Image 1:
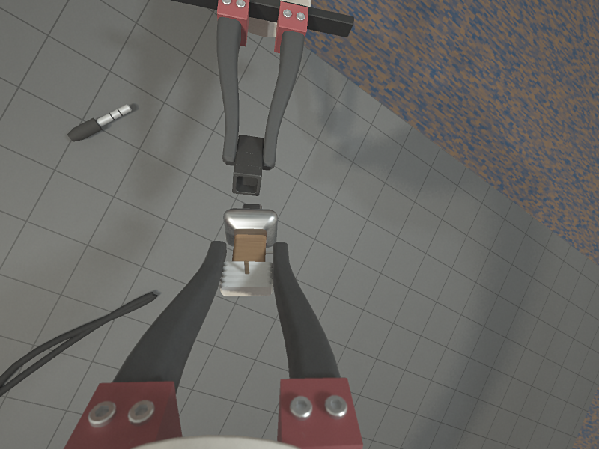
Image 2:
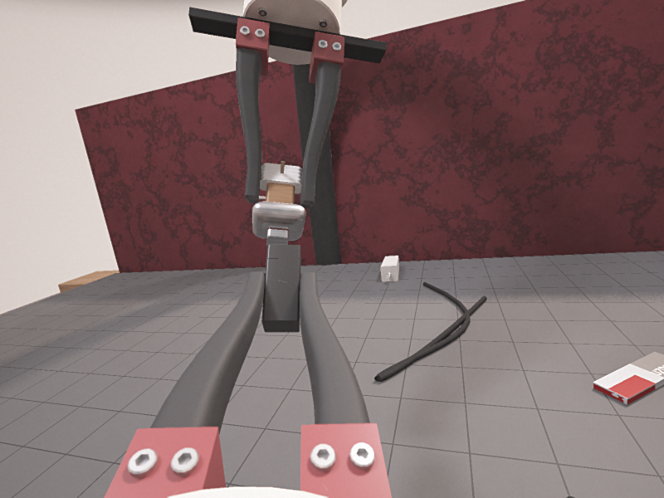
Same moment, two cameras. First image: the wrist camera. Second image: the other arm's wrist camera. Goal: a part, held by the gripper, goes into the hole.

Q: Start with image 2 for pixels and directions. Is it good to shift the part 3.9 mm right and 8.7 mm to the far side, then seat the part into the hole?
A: Not yet. That move goes the wrong way. Twist the part 6° clockwise, as seen from its back end. Move the part 3.9 mm right and 8.7 mm to the near side. Then guide it straight in.
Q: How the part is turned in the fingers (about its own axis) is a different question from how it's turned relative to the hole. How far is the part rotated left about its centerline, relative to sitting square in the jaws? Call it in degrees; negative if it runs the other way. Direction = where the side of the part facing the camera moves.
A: 0
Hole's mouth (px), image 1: (246,185)
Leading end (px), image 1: (252,210)
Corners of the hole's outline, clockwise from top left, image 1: (236,176), (257,178), (255,193), (235,191)
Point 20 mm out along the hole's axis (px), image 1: (244,211)
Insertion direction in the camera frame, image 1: [-0.05, -0.75, 0.67]
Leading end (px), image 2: (277,242)
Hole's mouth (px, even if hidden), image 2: (284,252)
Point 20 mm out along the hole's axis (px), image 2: (286,218)
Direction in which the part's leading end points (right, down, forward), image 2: [0.03, 0.86, -0.52]
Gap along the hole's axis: 10.8 mm
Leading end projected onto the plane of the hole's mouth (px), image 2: (276,261)
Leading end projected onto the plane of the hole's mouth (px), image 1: (253,197)
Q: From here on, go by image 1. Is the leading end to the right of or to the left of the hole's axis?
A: Right
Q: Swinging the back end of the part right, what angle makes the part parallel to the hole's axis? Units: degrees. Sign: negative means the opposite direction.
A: 0
